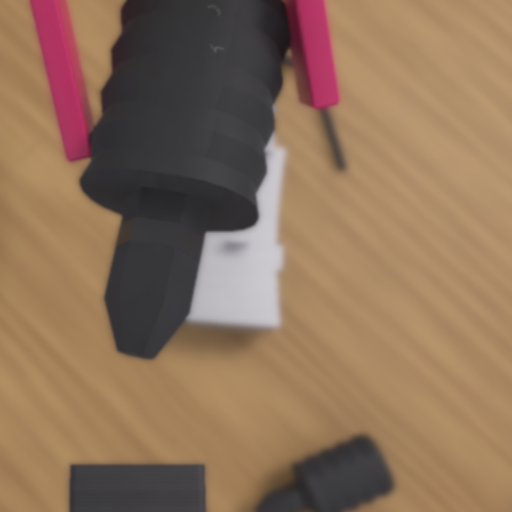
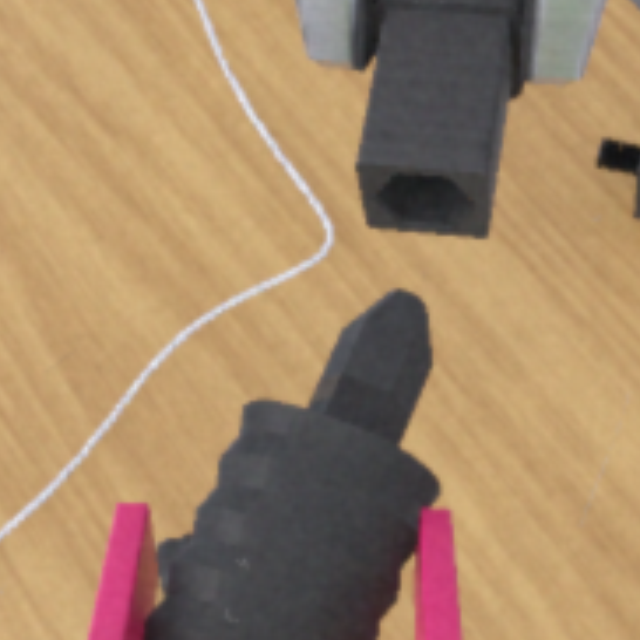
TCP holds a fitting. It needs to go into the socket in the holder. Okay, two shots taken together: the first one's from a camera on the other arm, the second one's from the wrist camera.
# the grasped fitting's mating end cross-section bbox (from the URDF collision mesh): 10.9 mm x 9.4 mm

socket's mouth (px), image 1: x=136, y=463
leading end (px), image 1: x=135, y=355
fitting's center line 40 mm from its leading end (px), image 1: x=198, y=59
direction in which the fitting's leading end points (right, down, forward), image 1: [-0.22, 0.94, -0.24]
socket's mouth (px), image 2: x=424, y=202
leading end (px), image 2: x=407, y=299
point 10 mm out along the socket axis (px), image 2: x=411, y=280
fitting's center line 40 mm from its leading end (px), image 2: x=266, y=629
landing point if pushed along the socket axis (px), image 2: x=424, y=202
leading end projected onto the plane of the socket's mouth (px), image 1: x=136, y=463

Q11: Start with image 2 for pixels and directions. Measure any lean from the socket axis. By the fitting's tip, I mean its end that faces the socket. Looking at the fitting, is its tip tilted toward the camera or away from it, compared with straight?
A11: toward

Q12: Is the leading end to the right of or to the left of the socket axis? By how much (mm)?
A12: 0.0 mm

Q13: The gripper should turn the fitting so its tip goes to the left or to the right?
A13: So the tip goes to the left.

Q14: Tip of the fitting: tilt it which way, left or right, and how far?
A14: 13° to the left

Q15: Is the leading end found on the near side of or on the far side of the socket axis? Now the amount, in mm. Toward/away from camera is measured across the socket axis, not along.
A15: 0.0 mm
